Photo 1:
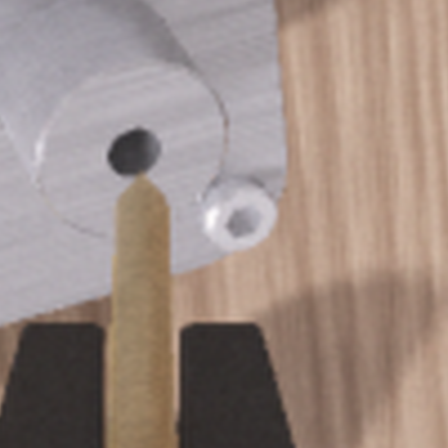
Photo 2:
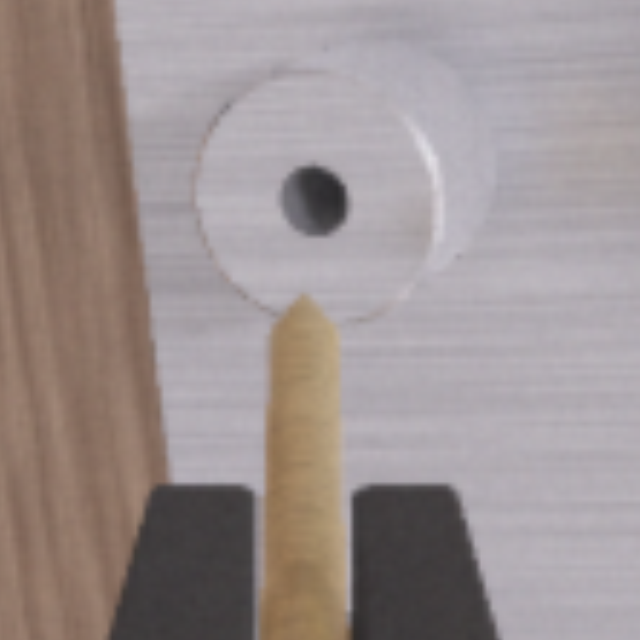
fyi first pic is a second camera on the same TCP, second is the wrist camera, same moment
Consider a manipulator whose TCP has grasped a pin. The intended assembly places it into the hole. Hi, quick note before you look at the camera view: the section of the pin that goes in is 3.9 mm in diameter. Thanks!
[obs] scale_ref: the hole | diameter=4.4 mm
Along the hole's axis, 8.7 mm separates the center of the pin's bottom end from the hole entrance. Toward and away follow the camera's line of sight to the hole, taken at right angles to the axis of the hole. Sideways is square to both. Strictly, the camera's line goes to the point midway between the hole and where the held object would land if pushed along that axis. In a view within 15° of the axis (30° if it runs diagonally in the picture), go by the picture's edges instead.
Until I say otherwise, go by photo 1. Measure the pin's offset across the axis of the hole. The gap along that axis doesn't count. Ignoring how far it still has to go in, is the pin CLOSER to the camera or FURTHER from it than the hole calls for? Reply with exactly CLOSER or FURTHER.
CLOSER

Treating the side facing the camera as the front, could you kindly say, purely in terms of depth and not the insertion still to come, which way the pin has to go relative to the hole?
Toward the back

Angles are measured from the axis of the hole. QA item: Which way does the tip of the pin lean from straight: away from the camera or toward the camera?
The tip leans 16.9° away from the camera.

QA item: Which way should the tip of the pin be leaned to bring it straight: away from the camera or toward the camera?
The tip should be leaned 16.9° toward the camera.

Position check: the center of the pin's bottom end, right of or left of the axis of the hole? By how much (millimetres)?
left, 0.5 mm
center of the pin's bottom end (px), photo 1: (142, 176)
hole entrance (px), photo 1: (134, 152)
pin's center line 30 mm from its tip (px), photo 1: (141, 377)
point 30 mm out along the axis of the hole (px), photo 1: (279, 378)
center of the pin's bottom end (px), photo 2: (304, 298)
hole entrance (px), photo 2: (314, 201)
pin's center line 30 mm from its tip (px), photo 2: (303, 557)
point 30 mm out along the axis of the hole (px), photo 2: (120, 327)
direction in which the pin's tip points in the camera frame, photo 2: [0.00, -0.25, 0.97]
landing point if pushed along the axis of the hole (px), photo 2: (351, 262)
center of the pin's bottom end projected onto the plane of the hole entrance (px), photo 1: (105, 118)

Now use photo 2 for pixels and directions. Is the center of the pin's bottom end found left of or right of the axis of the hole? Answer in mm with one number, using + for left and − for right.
-2.3

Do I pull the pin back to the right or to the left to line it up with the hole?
left
